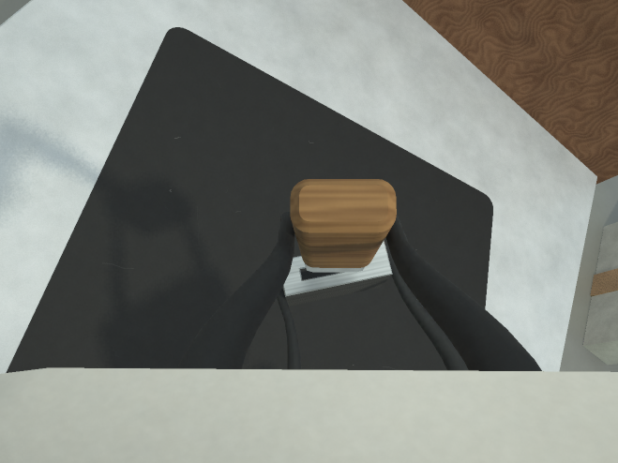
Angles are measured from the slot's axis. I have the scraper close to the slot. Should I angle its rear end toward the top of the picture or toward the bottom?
Top
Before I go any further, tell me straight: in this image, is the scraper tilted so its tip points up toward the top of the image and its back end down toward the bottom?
Yes
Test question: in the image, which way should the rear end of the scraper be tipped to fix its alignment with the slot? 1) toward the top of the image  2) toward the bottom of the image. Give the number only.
1
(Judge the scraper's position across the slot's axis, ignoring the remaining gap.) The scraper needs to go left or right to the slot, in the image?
Left
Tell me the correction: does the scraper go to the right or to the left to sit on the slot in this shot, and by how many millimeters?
To the left, 1.1 millimeters
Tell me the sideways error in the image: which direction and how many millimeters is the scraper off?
Right, 1.1 mm
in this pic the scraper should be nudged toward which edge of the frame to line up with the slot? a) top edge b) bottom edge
a
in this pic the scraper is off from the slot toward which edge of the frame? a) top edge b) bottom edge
b
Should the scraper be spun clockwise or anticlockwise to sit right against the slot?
anticlockwise
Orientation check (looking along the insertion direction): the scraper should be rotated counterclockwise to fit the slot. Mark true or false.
True
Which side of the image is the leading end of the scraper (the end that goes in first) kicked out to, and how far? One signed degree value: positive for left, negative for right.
-2°
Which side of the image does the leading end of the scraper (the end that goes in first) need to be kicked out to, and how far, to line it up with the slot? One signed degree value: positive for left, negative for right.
2°
